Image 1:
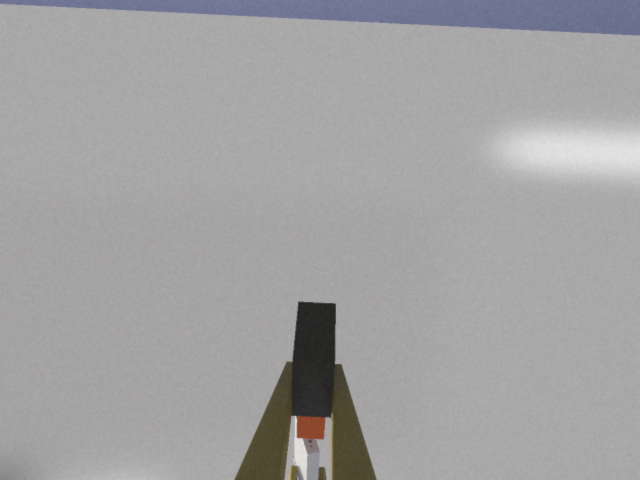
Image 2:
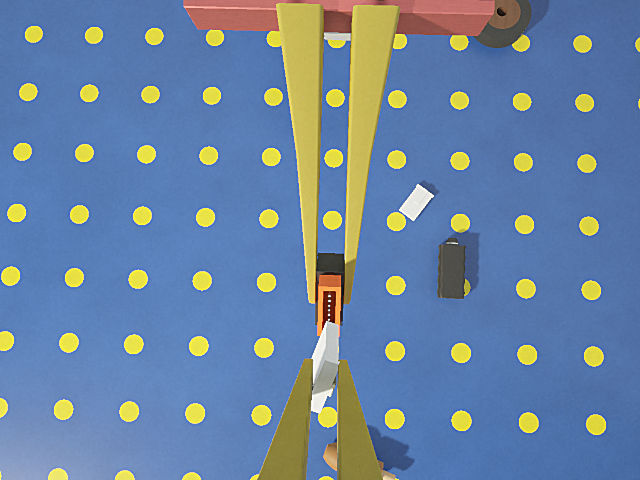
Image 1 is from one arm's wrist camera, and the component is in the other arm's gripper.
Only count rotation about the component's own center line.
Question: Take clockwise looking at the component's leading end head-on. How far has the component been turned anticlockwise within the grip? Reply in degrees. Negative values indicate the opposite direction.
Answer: +18
